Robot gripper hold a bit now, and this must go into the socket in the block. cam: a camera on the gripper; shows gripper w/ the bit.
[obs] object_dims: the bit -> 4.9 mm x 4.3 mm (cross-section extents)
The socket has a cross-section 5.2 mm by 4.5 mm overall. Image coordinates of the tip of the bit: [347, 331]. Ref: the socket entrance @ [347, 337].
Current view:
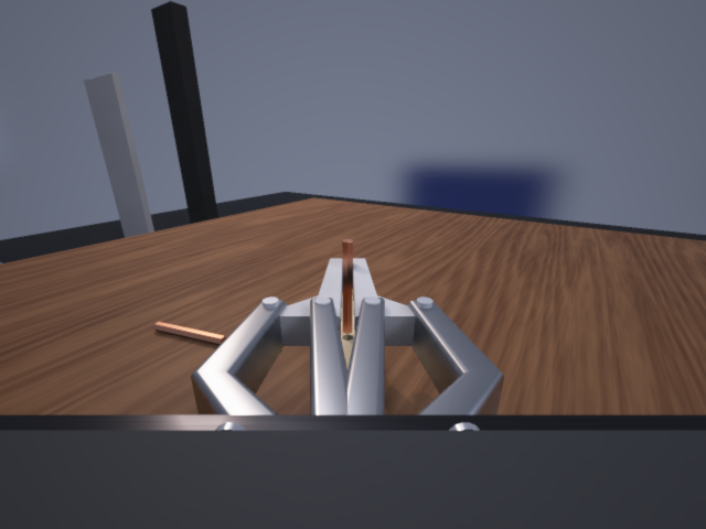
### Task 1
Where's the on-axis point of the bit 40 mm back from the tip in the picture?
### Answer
[347, 244]
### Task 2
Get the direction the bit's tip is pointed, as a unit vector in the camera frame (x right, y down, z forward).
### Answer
[0.00, 0.94, 0.35]
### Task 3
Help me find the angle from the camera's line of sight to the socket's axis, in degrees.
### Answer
57°
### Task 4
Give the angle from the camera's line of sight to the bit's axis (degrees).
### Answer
59°
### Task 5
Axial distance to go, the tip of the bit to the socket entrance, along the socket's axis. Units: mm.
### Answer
2.0 mm
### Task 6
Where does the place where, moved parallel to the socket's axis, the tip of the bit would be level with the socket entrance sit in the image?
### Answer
[347, 335]
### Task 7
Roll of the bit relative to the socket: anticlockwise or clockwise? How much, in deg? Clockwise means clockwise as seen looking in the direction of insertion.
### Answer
Unclear from this view: somewhere between 28° clockwise and 14° anticlockwise. I'd look again from closer, or from another side.
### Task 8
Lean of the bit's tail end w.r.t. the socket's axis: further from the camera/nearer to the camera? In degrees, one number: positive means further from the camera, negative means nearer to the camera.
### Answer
1
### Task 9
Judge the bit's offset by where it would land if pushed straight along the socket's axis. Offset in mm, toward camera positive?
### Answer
-2.0 mm
